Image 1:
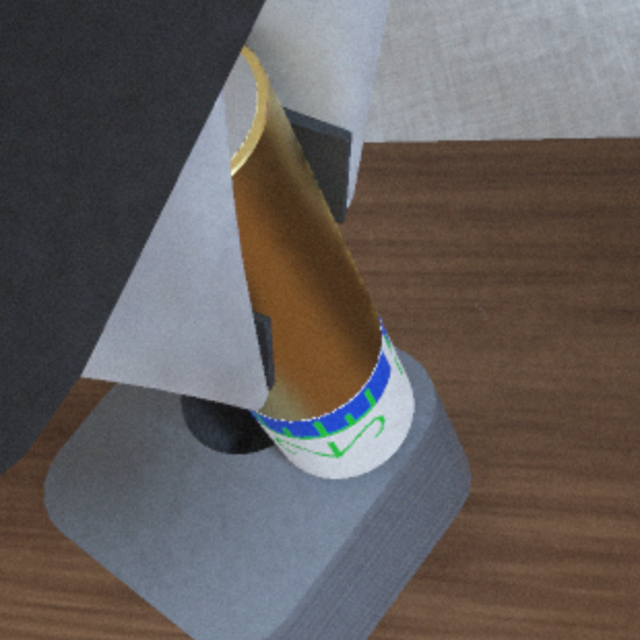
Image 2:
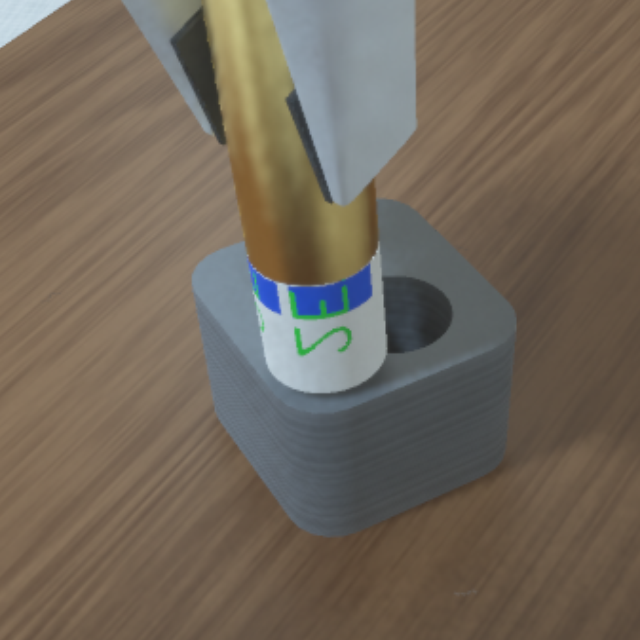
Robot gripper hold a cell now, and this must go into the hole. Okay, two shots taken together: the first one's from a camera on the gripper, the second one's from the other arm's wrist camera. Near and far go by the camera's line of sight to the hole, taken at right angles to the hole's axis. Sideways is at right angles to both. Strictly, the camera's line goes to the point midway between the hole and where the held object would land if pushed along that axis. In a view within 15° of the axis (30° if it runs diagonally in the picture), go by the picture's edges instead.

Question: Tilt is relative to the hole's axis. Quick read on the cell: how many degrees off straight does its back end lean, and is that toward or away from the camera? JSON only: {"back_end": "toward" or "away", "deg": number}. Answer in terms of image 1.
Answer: {"back_end": "toward", "deg": 2}
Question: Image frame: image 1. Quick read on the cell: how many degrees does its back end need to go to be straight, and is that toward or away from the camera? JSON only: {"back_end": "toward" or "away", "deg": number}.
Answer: {"back_end": "away", "deg": 2}
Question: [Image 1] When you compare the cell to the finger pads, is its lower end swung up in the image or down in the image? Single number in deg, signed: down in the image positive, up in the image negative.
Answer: -1
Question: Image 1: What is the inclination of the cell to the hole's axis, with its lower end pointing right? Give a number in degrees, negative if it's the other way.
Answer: 0
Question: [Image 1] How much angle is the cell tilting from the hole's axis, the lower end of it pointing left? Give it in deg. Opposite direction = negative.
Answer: 0
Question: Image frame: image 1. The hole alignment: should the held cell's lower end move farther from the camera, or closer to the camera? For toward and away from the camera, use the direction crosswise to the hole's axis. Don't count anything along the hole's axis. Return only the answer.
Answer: Farther
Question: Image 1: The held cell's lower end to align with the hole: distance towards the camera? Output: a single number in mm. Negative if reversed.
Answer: -13.7
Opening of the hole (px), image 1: (247, 388)
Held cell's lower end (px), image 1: (343, 411)
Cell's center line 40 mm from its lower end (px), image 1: (258, 276)
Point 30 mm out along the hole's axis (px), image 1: (168, 289)
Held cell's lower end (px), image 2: (326, 352)
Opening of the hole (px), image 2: (392, 313)
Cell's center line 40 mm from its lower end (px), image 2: (299, 135)
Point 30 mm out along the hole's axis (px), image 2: (389, 157)
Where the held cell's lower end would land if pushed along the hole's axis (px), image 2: (326, 359)
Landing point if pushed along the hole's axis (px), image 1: (346, 415)
